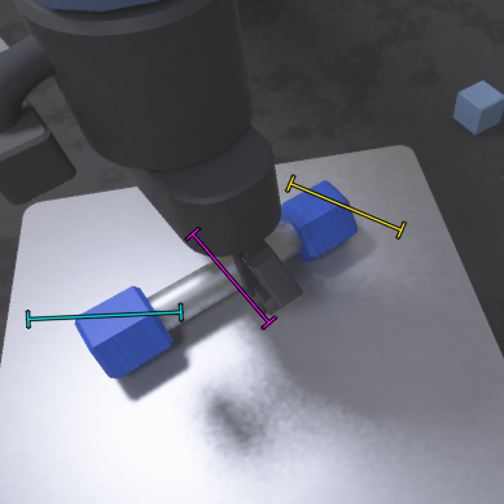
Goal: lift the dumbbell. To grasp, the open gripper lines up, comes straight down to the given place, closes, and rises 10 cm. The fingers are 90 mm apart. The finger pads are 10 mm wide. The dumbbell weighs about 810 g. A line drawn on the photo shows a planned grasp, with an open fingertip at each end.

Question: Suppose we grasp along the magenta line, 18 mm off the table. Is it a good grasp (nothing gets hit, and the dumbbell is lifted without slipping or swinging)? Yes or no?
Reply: Yes
